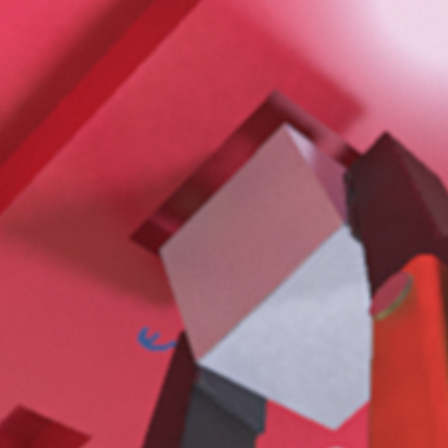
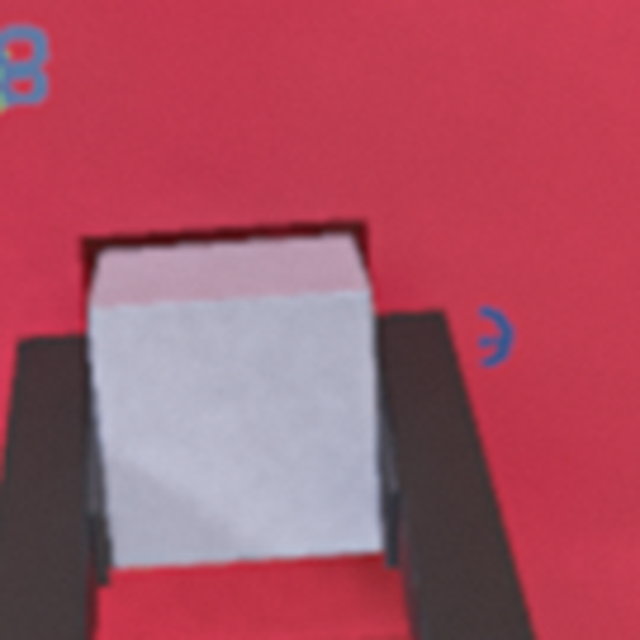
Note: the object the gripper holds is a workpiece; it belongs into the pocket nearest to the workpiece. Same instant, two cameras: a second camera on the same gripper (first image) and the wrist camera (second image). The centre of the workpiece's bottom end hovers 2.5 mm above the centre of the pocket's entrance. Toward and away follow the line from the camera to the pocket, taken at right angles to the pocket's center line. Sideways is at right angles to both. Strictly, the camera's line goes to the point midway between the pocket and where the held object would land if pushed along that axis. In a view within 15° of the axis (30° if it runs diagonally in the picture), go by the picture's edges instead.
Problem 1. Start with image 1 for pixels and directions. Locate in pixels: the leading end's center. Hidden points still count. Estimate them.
(284, 229)
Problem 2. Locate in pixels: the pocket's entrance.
(274, 214)
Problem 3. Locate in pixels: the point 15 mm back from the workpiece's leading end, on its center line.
(317, 296)
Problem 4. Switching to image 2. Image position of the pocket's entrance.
(232, 367)
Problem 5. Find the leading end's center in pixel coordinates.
(233, 362)
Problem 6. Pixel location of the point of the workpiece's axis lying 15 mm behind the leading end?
(236, 406)
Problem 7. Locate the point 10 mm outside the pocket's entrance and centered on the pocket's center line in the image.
(233, 391)
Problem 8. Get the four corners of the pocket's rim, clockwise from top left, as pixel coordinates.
(77, 236), (368, 217), (381, 492), (101, 511)
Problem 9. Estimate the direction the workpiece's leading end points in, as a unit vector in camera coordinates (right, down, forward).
[-0.07, -0.28, 0.96]
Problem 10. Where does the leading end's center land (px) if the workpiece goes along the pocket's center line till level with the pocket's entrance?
(233, 356)
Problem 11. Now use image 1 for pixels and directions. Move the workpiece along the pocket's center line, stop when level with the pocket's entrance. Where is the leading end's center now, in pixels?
(278, 219)
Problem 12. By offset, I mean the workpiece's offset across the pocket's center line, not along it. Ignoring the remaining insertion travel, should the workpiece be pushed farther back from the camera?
No.
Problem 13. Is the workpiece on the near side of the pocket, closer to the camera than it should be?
No
